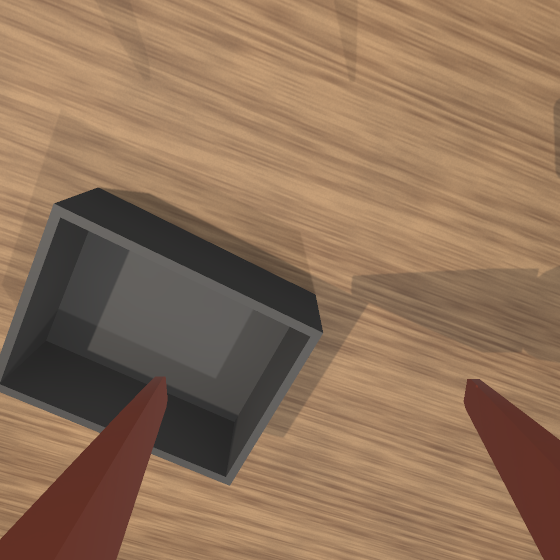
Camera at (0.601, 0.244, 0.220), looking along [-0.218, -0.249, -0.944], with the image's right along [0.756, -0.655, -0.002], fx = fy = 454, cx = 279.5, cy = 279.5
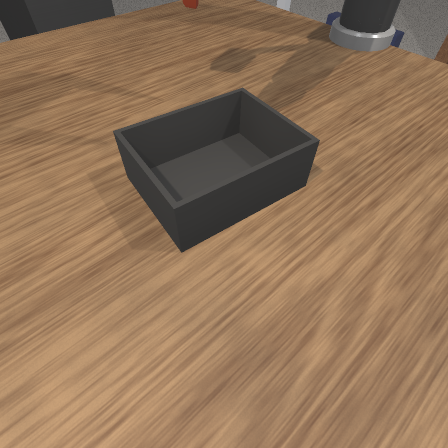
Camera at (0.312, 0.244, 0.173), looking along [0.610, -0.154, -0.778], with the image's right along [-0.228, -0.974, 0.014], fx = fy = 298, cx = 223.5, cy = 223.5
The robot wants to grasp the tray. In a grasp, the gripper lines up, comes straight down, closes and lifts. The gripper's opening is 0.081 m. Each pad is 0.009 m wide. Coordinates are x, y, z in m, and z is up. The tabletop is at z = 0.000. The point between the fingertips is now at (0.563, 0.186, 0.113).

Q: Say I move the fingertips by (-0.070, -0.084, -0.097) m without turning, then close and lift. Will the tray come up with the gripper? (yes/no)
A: no
